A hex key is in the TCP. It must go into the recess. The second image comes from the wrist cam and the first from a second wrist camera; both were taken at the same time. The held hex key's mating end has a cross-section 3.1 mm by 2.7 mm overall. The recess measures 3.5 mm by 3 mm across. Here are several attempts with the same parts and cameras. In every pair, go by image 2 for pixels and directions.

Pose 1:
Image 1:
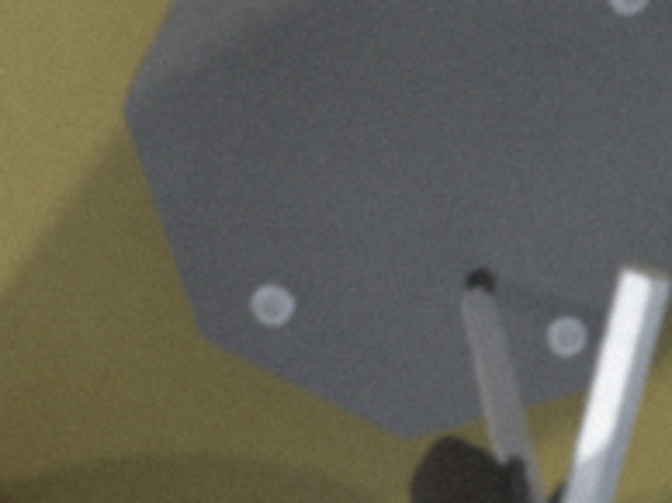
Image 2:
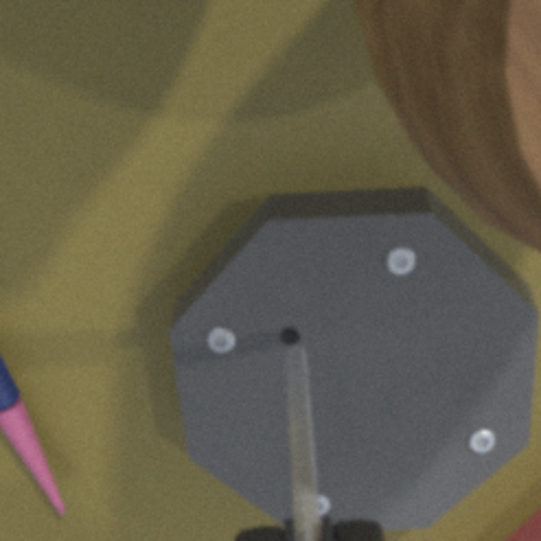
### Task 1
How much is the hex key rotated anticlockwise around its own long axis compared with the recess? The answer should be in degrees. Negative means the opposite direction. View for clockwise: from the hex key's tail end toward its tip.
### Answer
-3.7
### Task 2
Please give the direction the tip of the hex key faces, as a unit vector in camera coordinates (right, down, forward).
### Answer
[-0.05, -0.61, 0.79]
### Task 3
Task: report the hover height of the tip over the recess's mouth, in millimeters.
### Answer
6.2 mm

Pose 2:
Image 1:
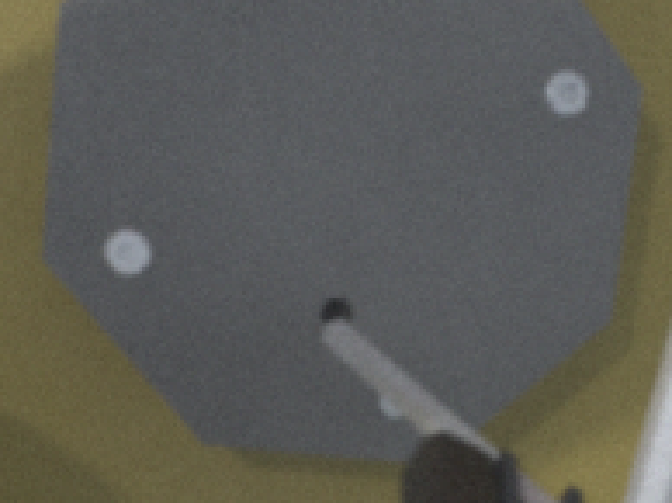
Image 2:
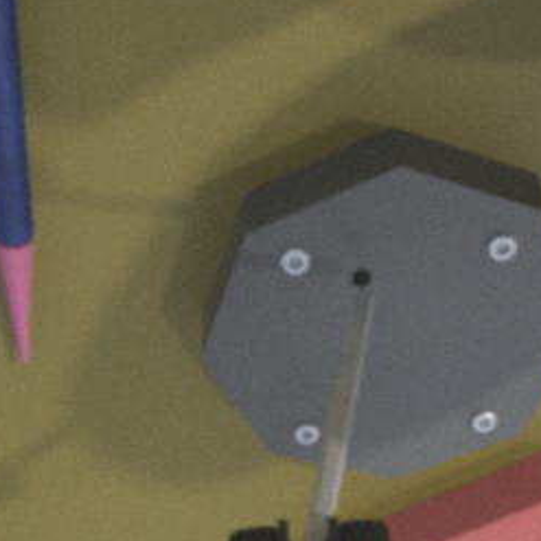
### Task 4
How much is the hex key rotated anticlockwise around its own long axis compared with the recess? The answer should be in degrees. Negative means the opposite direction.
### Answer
17.2
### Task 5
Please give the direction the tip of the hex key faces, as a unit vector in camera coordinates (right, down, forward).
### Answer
[0.15, -0.75, 0.64]
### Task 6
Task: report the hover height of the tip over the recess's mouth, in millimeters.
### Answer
6.1 mm

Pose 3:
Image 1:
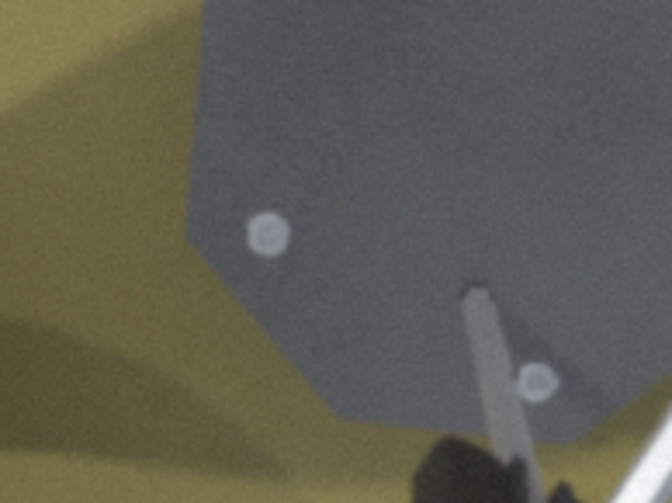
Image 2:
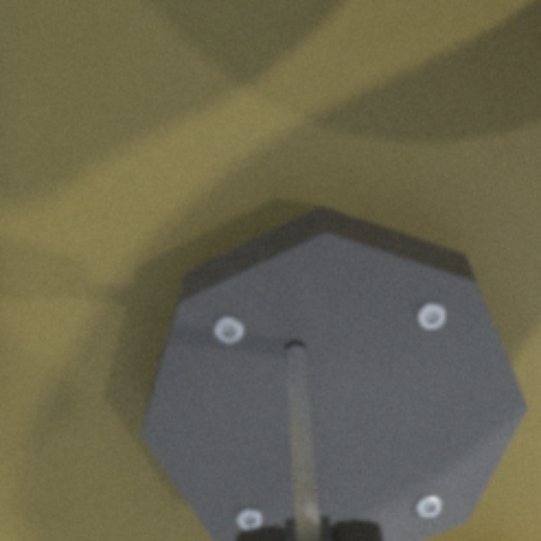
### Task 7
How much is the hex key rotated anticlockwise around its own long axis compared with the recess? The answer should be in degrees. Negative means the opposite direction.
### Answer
0.0
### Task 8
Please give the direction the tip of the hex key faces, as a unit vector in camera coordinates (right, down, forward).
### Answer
[-0.05, -0.61, 0.79]
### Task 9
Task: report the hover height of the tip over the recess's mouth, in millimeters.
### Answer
1.1 mm
